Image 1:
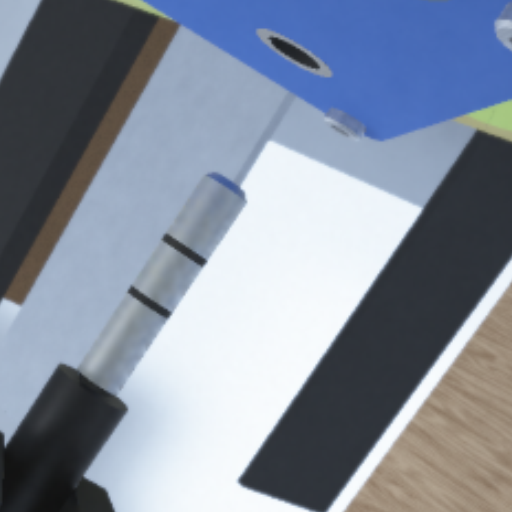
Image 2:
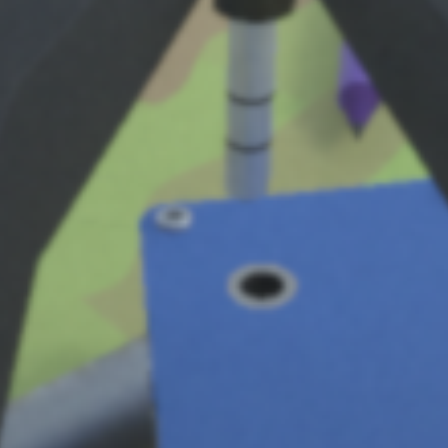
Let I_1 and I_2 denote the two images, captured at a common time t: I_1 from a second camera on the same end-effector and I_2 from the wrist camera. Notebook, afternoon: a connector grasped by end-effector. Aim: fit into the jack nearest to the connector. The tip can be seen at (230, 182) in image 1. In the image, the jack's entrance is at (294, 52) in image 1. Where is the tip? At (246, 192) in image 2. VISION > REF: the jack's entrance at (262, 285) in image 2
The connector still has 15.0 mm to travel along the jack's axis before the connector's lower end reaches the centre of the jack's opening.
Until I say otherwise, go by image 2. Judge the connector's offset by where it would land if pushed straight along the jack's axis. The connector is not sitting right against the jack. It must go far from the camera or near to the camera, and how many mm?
Near to the camera, by 3.0 mm.
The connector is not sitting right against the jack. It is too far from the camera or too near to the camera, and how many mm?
Too far from the camera, by 3.0 mm.
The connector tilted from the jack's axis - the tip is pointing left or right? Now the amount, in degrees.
Left, 2°
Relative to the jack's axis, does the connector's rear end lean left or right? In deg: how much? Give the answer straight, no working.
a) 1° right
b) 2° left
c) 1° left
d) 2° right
d
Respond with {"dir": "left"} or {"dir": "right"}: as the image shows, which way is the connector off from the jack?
{"dir": "left"}
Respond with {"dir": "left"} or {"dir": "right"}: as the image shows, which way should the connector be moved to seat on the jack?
{"dir": "right"}
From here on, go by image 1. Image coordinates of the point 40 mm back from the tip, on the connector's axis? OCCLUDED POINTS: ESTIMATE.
(52, 449)
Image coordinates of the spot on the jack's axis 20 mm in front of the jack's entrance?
(197, 212)
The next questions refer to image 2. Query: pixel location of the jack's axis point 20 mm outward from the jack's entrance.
(261, 175)
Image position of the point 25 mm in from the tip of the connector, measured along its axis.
(252, 38)
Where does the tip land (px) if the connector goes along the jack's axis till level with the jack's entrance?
(247, 272)
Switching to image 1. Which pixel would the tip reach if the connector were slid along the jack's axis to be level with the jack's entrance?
(302, 64)
